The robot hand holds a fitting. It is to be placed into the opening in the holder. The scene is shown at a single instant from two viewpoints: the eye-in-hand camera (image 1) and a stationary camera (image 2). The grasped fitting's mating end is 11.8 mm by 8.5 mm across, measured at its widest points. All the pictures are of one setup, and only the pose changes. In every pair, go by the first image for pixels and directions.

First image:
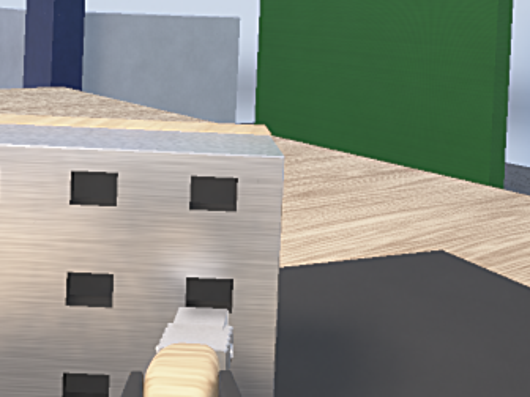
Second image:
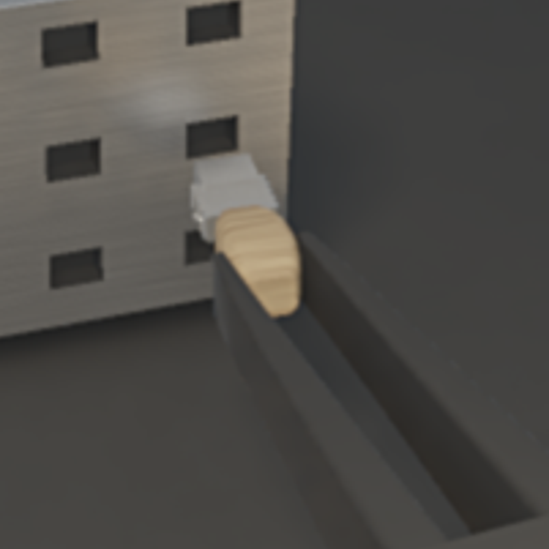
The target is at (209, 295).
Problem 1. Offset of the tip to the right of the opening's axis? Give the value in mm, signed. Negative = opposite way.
-2.1

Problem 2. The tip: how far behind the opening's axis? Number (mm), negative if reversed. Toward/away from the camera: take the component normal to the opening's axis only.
3.4

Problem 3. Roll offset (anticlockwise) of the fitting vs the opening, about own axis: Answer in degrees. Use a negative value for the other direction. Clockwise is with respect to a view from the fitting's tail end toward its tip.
3

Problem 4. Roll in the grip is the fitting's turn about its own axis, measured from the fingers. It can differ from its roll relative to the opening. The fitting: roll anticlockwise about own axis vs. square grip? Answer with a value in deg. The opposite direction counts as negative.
0

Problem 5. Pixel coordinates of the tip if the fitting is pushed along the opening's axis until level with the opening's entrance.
(202, 308)

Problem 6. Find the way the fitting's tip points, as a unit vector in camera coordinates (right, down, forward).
[0.16, -0.02, 0.99]

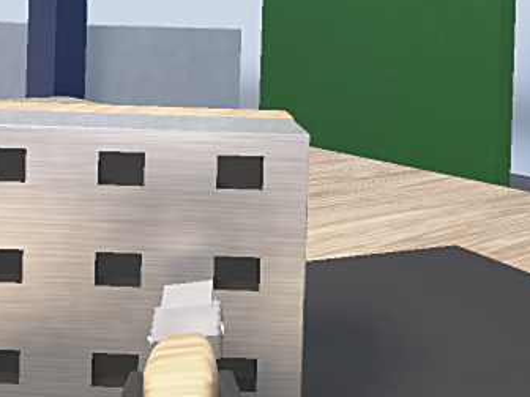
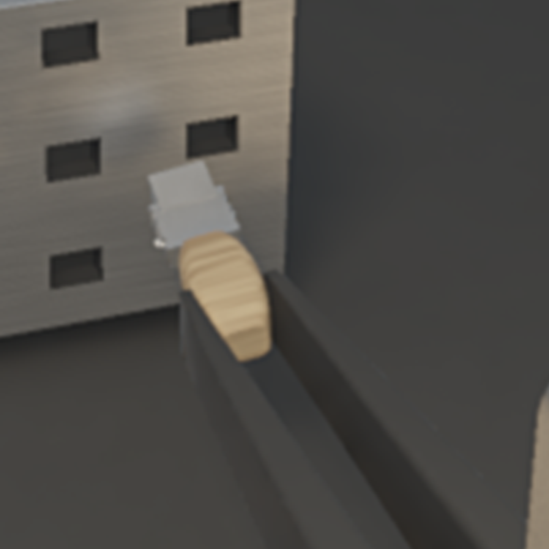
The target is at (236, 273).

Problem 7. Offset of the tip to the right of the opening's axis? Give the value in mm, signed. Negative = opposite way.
-12.4

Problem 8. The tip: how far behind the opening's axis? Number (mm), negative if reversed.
0.3

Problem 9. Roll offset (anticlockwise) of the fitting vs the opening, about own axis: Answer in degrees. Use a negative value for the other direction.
11

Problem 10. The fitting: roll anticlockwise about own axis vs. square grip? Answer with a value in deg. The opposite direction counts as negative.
8

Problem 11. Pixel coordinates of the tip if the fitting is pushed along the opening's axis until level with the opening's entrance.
(190, 281)

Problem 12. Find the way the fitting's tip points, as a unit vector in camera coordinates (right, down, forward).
[0.08, -0.20, 0.98]

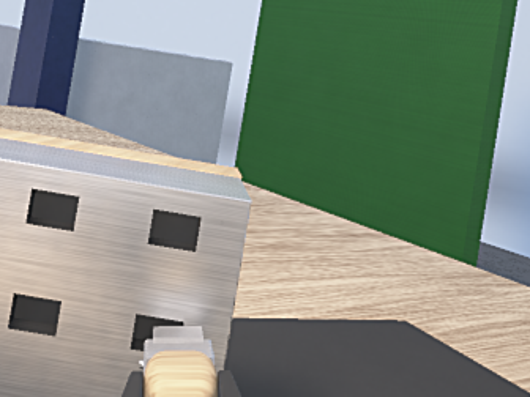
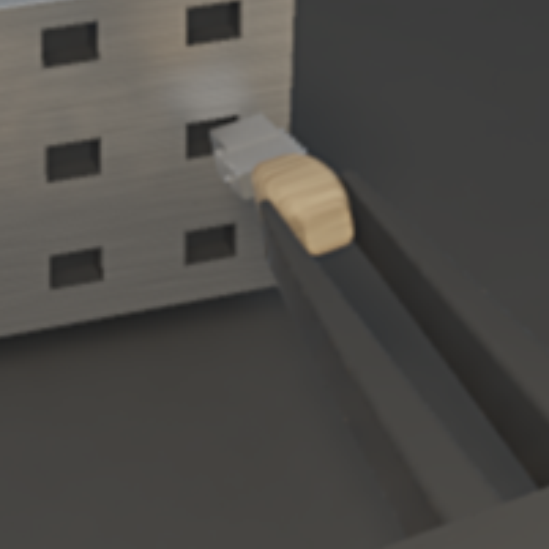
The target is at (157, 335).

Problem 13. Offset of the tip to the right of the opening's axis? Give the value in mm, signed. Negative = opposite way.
5.1

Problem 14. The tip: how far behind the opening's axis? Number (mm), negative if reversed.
1.2

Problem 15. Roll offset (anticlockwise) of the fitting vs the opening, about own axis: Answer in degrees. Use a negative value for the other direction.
10

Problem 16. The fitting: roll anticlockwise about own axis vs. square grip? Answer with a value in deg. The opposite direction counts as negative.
-1

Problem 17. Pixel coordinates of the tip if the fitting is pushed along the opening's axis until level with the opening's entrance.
(177, 340)

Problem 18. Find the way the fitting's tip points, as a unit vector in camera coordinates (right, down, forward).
[-0.01, 0.11, 0.99]

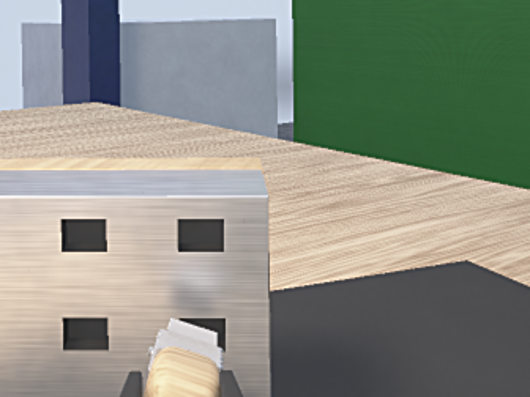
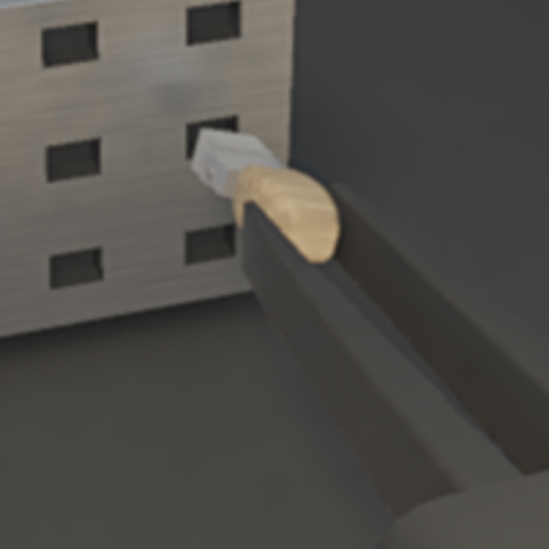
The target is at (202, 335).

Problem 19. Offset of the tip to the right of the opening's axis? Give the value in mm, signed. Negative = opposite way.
-3.2

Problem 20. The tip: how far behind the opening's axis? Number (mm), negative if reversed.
-3.7

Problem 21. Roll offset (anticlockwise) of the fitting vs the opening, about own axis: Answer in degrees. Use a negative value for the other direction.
-17

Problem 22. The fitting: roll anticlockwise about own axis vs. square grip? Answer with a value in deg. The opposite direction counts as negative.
-17

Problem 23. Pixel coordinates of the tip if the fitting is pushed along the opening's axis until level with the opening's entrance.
(190, 320)

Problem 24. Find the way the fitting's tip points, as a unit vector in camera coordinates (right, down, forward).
[0.06, 0.10, 0.99]

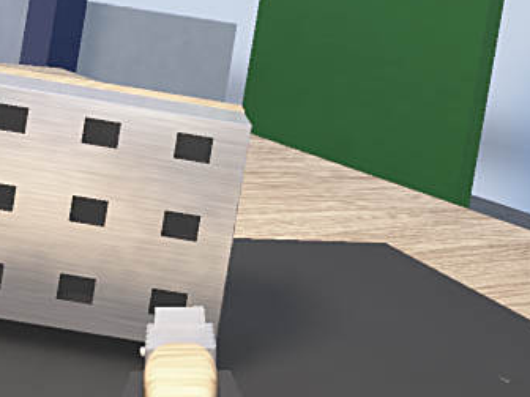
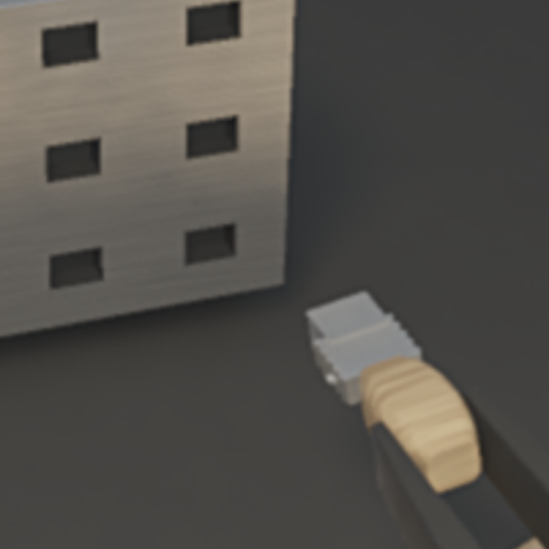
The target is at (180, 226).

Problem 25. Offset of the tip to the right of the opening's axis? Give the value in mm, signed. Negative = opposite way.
-0.8

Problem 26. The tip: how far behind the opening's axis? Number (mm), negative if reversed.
5.0

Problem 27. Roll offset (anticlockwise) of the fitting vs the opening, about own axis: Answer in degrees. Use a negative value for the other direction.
10

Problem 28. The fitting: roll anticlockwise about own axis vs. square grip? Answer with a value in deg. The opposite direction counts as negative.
0

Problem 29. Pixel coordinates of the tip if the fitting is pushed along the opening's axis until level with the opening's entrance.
(178, 241)

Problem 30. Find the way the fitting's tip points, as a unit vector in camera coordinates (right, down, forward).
[0.01, -0.02, 1.00]

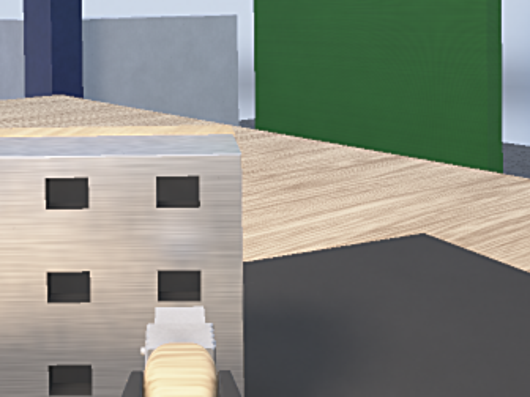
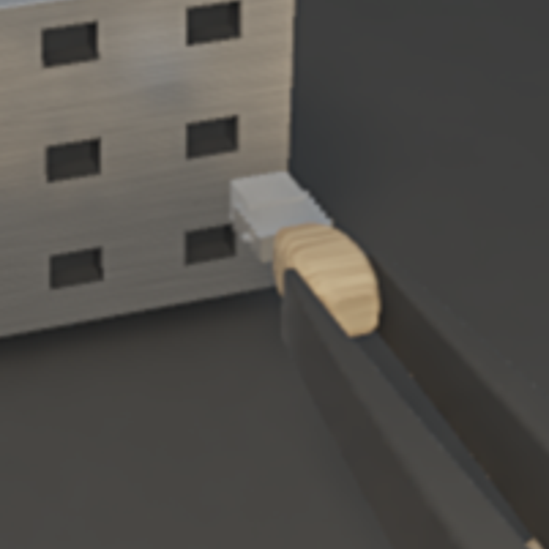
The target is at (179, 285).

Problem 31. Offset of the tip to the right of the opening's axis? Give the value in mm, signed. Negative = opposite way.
0.0

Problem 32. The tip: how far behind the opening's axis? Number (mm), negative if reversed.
0.0

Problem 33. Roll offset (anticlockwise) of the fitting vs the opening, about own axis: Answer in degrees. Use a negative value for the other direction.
0

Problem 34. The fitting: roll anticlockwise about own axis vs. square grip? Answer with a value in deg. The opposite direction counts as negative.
0

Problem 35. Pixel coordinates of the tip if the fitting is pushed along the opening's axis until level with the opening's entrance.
(179, 285)

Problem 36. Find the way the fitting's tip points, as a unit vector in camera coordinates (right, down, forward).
[0.01, -0.02, 1.00]
